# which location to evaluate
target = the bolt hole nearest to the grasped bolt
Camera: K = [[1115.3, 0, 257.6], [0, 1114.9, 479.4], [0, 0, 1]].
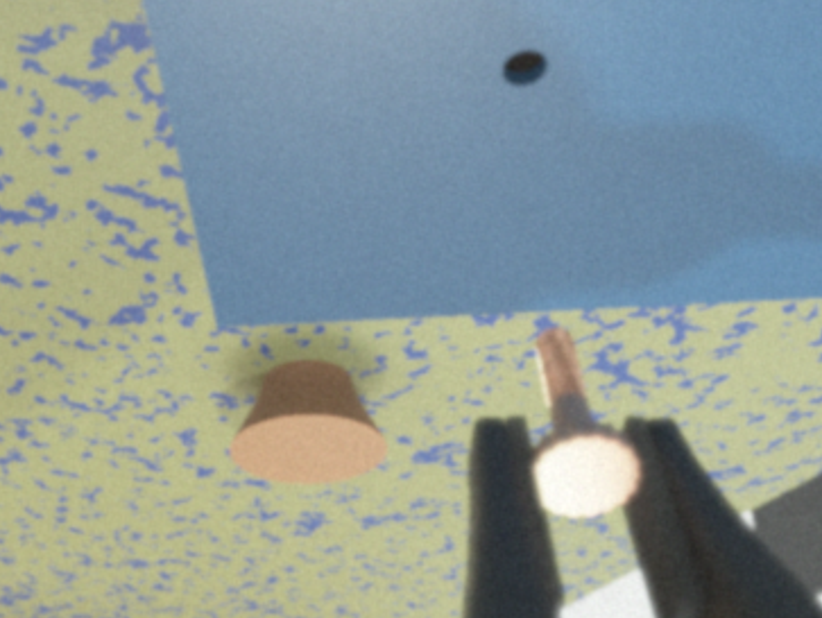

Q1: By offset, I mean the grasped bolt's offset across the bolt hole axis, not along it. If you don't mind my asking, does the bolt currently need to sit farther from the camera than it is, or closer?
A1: closer
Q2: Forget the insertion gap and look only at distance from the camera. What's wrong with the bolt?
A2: Too far from the camera.
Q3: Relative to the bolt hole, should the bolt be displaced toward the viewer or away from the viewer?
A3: Toward the viewer
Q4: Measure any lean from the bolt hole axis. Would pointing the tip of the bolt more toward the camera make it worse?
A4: No
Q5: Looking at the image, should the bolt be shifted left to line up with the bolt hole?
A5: No
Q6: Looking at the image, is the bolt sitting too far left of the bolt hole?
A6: Yes
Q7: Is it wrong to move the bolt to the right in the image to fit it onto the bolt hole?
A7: No
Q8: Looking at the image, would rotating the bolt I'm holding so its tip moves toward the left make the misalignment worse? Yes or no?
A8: Yes
